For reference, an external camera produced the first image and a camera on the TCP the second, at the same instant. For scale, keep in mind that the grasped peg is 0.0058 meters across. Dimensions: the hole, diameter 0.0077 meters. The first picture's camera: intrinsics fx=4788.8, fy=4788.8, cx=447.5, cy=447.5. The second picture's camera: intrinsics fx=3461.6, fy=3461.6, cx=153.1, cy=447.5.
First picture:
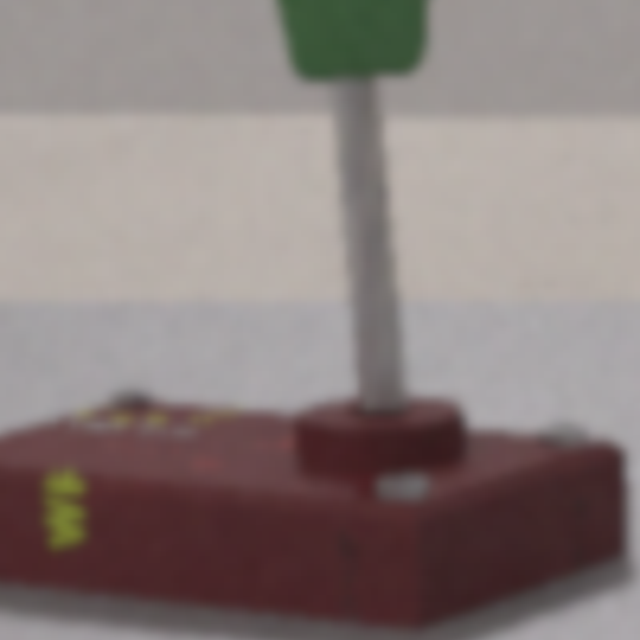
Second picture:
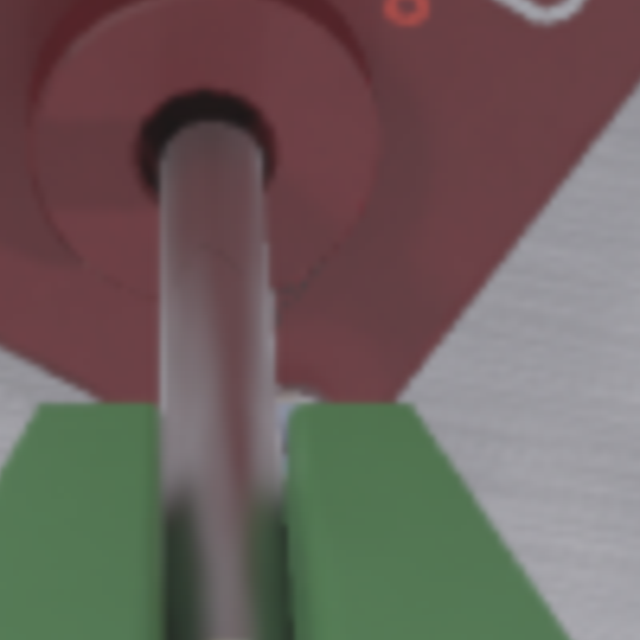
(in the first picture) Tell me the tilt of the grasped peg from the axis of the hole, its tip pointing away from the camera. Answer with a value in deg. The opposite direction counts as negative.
1.6

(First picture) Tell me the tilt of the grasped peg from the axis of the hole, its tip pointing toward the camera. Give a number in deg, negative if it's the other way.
-1.6

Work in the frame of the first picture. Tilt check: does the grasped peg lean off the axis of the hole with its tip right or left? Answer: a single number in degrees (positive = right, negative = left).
2.7

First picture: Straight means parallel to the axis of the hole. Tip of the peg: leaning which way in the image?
Right

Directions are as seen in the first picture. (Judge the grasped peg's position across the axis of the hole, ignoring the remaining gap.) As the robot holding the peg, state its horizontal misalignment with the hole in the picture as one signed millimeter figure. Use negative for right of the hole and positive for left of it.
-0.6 mm

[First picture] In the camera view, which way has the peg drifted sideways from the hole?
To the right

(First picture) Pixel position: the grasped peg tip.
[384, 406]

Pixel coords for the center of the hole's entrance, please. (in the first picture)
[379, 410]

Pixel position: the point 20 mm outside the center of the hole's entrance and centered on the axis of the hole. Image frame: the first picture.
[371, 242]

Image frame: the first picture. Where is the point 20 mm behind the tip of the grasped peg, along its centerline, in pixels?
[369, 240]

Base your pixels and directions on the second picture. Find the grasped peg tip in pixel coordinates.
[211, 166]

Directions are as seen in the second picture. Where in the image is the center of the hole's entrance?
[204, 154]

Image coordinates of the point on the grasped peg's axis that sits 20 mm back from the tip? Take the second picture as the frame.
[216, 320]

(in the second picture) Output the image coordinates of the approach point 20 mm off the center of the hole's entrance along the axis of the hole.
[221, 323]

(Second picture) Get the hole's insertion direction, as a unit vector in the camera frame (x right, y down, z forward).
[-0.03, -0.52, 0.86]

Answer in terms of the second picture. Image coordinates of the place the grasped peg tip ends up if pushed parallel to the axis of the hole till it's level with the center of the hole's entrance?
[211, 164]

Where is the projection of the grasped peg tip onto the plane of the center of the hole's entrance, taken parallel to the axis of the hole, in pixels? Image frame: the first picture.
[384, 409]
